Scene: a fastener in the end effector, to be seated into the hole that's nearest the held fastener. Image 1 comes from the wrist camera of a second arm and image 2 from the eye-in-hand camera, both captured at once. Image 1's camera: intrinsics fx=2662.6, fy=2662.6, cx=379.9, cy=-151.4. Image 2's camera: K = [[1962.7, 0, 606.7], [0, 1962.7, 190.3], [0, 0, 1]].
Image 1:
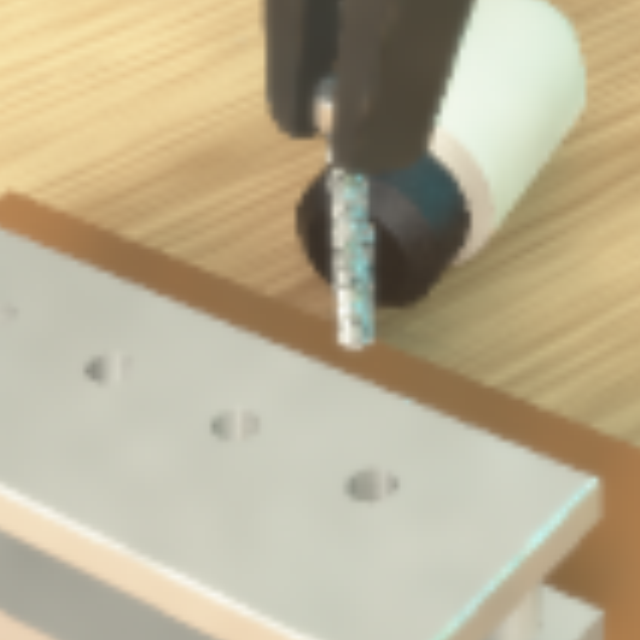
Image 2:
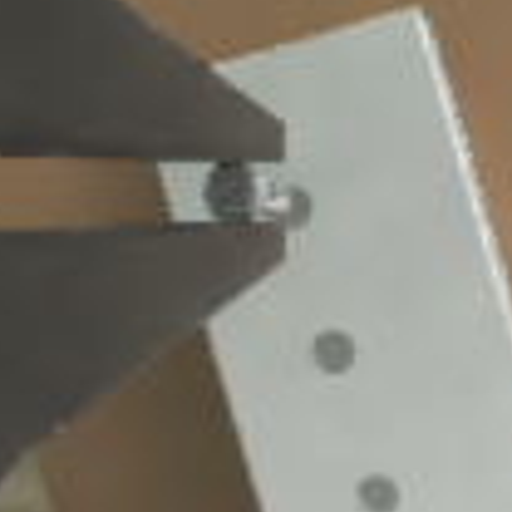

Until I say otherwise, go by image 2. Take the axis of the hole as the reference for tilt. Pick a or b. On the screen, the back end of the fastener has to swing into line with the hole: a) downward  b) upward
a
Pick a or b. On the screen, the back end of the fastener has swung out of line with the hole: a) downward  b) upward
b
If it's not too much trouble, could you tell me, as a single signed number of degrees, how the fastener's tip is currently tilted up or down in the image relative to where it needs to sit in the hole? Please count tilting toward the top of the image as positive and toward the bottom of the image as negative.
-1.8°
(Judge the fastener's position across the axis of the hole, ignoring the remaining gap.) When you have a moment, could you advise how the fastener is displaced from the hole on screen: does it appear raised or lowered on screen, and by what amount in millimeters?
Raised, 1 mm
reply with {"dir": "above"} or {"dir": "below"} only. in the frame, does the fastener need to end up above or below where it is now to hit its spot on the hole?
{"dir": "below"}
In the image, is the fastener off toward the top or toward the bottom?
Top
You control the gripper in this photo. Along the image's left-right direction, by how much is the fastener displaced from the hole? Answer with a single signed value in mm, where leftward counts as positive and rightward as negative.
-1 mm
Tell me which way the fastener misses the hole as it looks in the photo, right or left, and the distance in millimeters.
Right, 1 millimeter
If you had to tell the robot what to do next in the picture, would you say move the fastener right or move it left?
I'd say move it left.
